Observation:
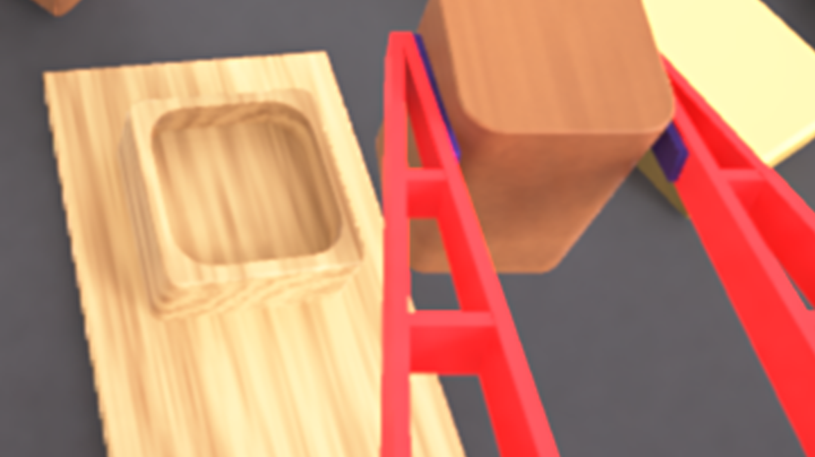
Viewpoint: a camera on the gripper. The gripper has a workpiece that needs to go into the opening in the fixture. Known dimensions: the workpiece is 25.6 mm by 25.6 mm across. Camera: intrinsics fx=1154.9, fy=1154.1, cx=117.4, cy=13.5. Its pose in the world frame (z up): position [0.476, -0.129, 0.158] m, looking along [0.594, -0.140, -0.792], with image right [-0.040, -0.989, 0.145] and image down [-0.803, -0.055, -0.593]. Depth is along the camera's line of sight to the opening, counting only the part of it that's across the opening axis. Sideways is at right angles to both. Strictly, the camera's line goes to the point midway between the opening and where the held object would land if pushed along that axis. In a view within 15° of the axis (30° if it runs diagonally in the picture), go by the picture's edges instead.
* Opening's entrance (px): (245, 179)
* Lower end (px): (466, 194)
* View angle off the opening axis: 32°
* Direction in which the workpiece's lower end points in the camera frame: [0.00, 0.57, 0.82]
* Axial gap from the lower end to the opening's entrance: 17.7 mm
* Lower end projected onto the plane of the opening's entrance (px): (425, 244)
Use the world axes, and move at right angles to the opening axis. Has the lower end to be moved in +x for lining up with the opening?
Yes
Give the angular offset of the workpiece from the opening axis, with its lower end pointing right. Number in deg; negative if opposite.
6
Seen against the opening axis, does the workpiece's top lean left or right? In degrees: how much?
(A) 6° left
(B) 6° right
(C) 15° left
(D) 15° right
A
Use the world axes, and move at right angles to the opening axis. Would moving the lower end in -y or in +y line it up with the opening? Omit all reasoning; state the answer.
+y
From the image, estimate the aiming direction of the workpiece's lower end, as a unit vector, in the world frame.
[0.03, -0.15, -0.99]
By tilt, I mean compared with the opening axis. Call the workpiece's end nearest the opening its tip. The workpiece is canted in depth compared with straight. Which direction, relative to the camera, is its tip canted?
Away from the camera
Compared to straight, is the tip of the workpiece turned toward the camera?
No
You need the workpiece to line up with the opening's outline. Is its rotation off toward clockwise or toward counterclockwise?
It's off toward clockwise.
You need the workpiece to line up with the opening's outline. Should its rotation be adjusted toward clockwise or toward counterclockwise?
It should be adjusted toward counterclockwise.
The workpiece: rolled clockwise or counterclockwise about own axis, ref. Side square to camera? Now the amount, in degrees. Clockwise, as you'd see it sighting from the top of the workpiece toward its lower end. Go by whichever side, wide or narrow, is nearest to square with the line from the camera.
Counterclockwise, 34°
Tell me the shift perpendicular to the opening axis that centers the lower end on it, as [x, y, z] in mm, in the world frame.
[10.9, 29.1, 0.0]
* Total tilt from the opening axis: 9°
